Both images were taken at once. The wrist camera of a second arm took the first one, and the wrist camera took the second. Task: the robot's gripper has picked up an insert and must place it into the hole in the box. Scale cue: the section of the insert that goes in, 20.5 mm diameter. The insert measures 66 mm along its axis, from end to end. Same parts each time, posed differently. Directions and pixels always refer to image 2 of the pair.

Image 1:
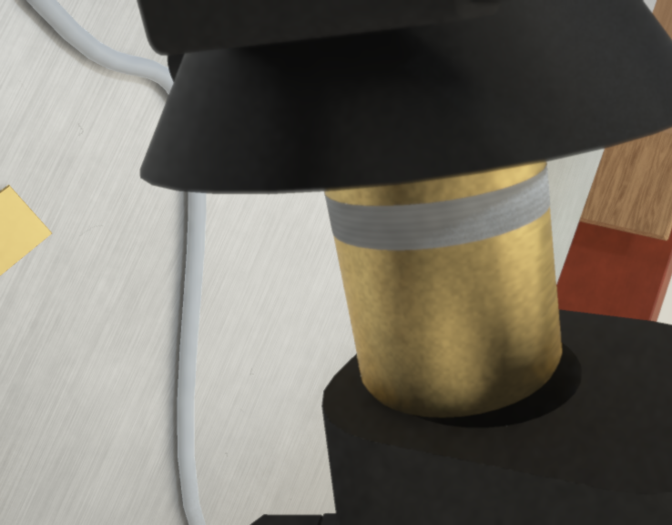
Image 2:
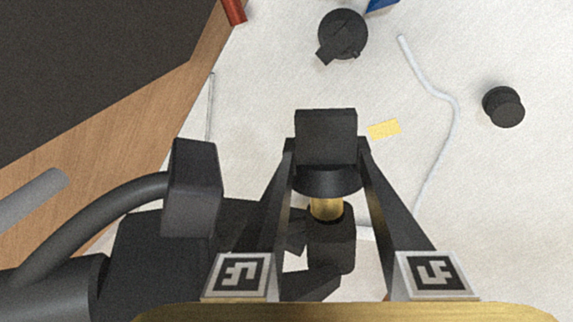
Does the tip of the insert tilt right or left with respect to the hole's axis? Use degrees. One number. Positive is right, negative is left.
0
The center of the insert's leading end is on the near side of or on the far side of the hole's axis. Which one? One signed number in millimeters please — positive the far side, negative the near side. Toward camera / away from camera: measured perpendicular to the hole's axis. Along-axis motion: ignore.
+1.6
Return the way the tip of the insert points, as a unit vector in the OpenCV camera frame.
[0.03, 0.92, 0.40]

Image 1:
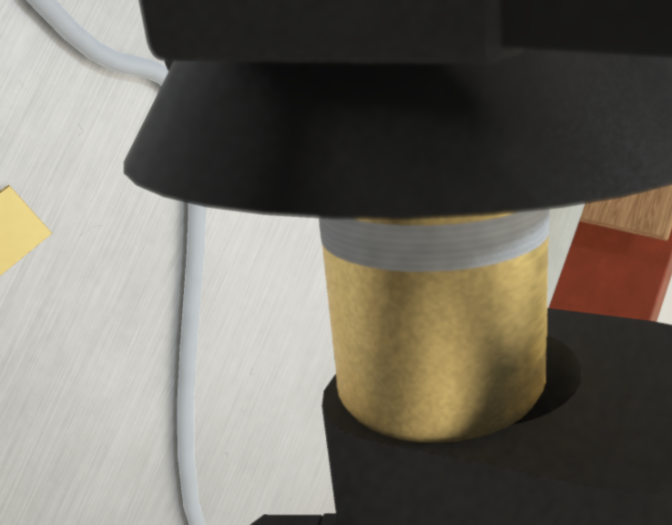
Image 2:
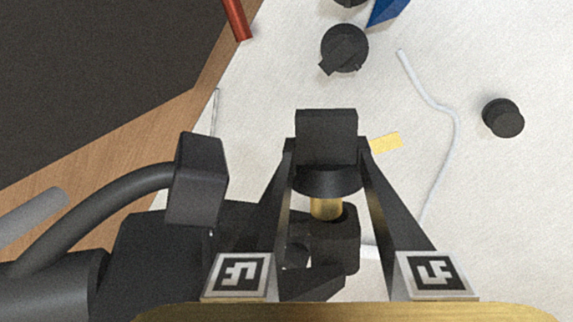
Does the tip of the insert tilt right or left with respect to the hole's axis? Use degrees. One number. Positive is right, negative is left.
-1
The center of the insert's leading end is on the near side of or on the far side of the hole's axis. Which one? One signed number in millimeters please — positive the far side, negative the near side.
+2.5
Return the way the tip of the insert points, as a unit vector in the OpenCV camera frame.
[0.02, 0.92, 0.40]

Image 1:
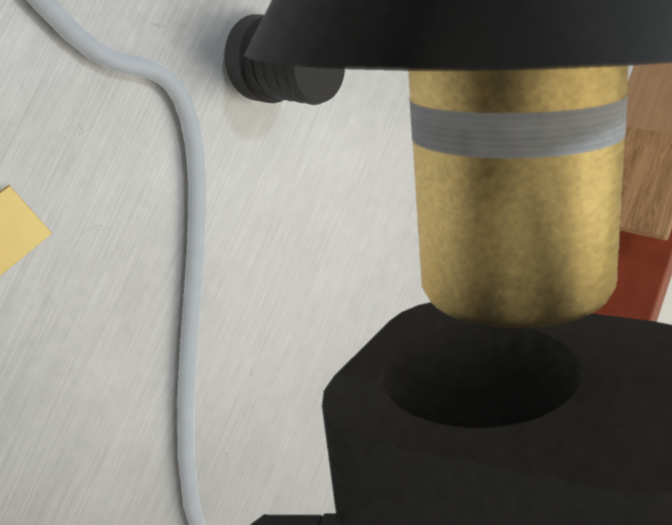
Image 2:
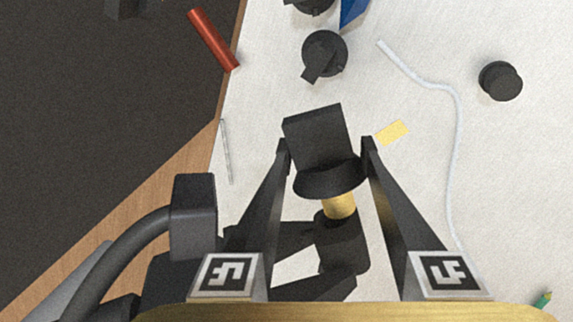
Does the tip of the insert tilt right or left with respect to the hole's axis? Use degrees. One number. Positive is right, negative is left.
0
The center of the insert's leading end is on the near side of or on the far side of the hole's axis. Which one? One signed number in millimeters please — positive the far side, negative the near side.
-3.0
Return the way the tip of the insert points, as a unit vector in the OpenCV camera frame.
[0.28, 0.89, 0.37]

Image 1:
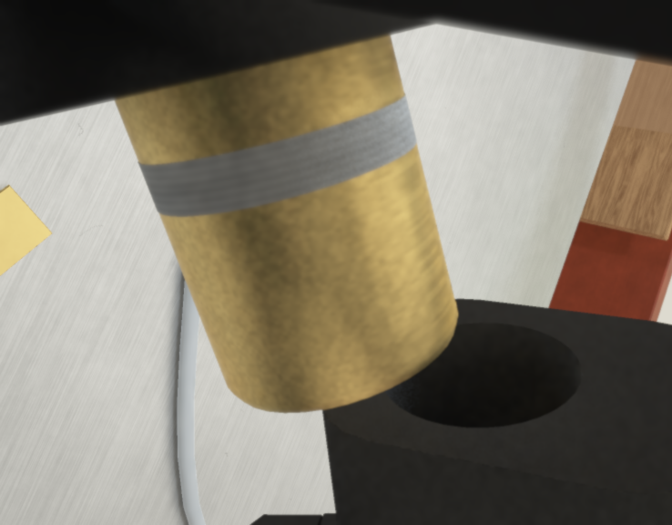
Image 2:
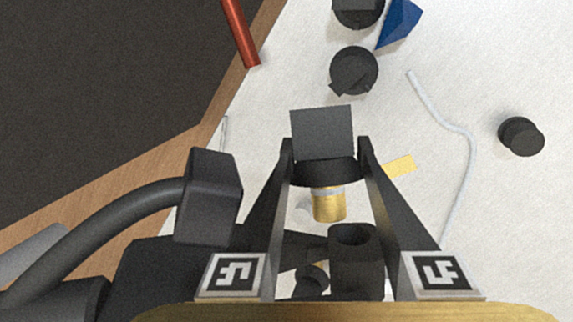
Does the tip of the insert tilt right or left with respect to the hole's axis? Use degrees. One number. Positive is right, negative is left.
+3
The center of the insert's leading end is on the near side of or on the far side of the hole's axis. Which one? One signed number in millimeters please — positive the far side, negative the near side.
+7.5
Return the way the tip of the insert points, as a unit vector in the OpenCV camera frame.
[0.10, 0.99, 0.12]
